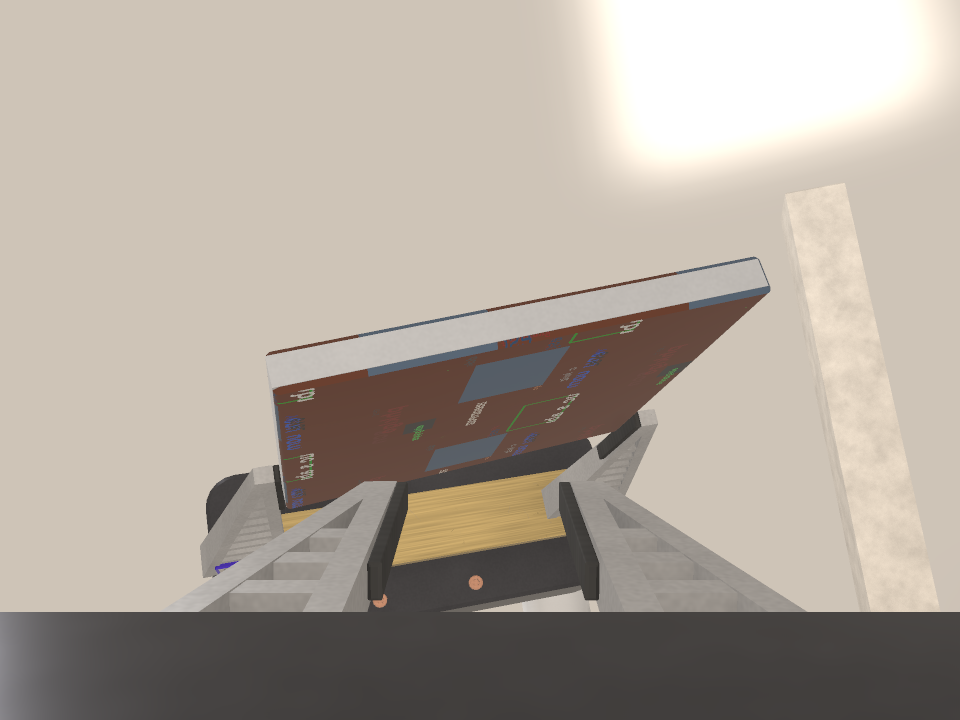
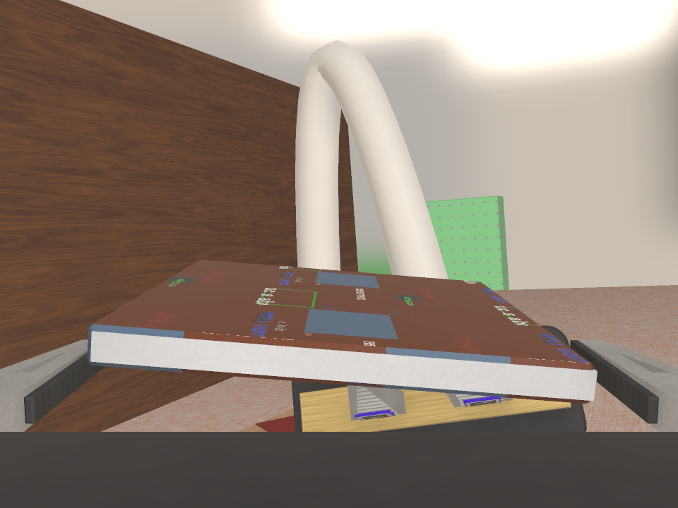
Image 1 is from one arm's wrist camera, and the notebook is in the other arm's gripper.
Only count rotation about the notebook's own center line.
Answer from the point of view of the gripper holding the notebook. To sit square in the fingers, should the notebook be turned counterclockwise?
Yes
